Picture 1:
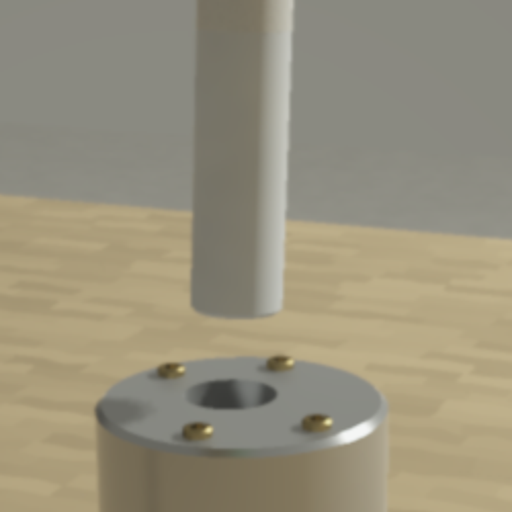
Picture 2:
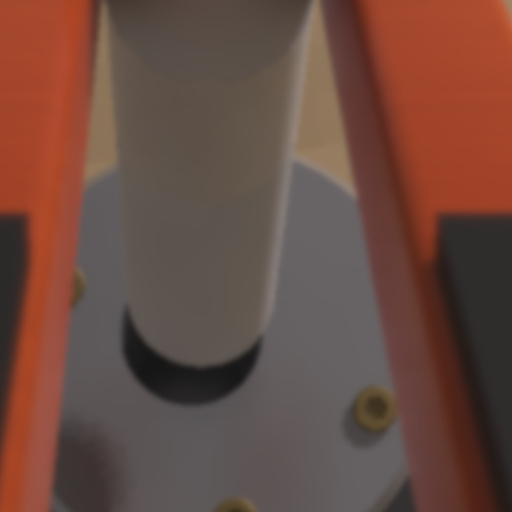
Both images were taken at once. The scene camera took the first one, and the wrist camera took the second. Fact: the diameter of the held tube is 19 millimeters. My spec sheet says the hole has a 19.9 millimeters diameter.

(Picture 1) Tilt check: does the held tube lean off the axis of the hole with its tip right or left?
left

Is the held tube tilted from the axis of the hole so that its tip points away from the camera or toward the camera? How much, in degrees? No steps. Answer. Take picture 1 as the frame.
toward, 4°

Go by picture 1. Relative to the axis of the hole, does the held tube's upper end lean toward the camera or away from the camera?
away

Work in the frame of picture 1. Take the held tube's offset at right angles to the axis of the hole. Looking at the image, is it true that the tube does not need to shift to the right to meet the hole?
Yes

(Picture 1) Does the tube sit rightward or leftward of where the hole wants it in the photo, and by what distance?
Rightward, 1.4 mm
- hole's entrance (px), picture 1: (230, 394)
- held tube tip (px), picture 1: (235, 310)
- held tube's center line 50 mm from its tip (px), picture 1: (242, 66)
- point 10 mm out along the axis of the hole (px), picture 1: (229, 349)
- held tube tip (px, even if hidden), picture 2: (200, 295)
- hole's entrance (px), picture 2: (191, 332)
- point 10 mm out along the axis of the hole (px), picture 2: (191, 316)
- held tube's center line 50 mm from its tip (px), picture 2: (205, 143)
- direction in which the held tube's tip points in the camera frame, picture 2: [0.00, 0.53, 0.85]
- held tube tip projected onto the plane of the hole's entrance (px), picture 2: (199, 326)
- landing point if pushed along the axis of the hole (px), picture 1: (236, 393)
